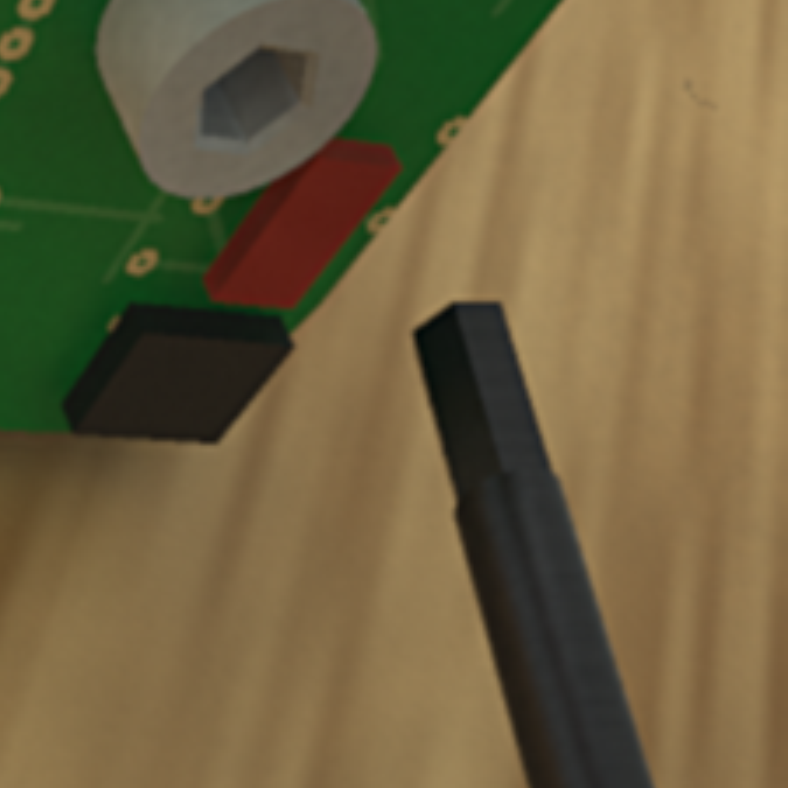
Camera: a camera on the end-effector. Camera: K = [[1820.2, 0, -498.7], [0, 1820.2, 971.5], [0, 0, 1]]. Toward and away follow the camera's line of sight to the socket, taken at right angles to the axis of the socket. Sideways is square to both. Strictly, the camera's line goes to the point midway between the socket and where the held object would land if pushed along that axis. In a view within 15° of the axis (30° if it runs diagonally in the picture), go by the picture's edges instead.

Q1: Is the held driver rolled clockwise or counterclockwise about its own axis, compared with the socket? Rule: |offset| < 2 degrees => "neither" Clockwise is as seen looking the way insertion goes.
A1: counterclockwise
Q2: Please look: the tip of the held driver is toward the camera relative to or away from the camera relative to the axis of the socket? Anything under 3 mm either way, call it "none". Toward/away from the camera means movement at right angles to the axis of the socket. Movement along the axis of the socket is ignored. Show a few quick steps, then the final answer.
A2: Tip at (456, 326), socket at (255, 101)
Gap along the axis ≈ 6.5 mm
Pushed straight in, it lands at (403, 228)
Its miss has a component of 186.0 px away from the camera
Scale that way ≈ 14.4 px/mm
Offset = 186.0 / 14.4 = 12.9 mm
Answer: away
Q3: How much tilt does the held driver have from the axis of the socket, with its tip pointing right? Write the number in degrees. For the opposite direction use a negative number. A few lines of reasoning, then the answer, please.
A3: Tip at (456, 326)
20 mm back along its center line: (563, 693)
If it were straight, that would be at (645, 679)
The difference has a component of 79.9 px left
At about 28.48 px/mm, that's 79.9 / 28.48 = 2.8 mm
Its rear end leans asin(2.8 / 20) = 8° that way, so its tip points right
Answer: 8
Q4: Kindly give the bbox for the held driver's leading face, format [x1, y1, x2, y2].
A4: [410, 296, 502, 356]
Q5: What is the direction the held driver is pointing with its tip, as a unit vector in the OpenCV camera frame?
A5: [0.00, -0.91, 0.42]
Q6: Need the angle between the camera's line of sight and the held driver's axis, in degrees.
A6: 51
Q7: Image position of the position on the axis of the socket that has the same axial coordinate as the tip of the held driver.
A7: (308, 205)
